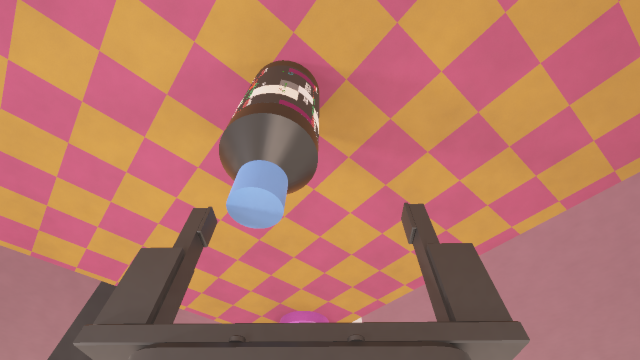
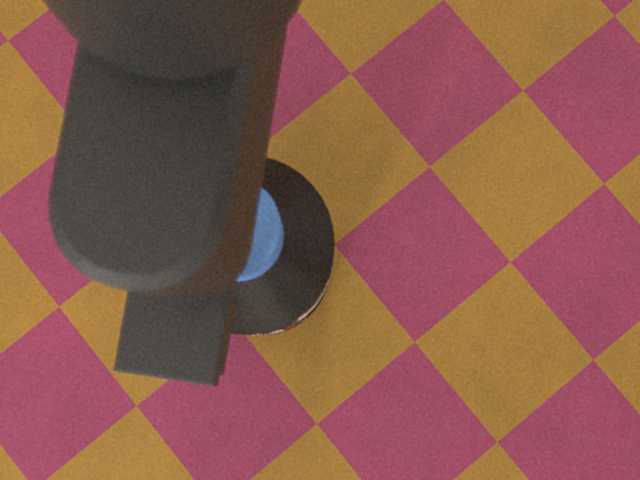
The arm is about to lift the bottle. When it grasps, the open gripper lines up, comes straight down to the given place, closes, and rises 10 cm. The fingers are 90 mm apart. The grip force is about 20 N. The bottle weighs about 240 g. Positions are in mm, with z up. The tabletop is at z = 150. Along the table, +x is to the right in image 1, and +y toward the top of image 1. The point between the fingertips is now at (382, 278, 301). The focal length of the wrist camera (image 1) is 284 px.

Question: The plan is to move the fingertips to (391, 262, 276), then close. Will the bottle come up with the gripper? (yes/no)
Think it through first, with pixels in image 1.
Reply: Open fingertips: (249, 202) and (404, 199)
Their height above the table: 126 mm
Way in: clear.
The fingers overlap it by 22 mm from their tips.
They only catch its edge, so the first finger pushes it aside.
Answer: no
